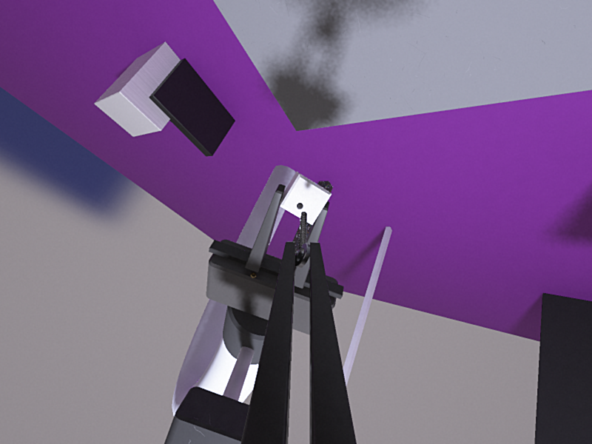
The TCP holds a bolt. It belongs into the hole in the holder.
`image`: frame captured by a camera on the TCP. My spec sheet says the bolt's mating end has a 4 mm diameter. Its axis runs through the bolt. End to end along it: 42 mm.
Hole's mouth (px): x=300, y=205
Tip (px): x=303, y=213
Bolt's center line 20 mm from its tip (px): x=303, y=235
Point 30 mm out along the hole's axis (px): x=304, y=215
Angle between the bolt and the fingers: 8°
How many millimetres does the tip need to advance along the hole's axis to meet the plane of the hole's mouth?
Can't tell exactly from nearly end-on: probably 11 to 30 mm. A side view would help.
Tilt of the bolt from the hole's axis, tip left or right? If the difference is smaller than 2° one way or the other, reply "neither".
Right
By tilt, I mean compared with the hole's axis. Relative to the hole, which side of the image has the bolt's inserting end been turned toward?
Right
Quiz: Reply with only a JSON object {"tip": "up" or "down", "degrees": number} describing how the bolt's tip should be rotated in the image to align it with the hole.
{"tip": "down", "degrees": 22}
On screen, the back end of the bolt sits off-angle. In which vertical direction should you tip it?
Up
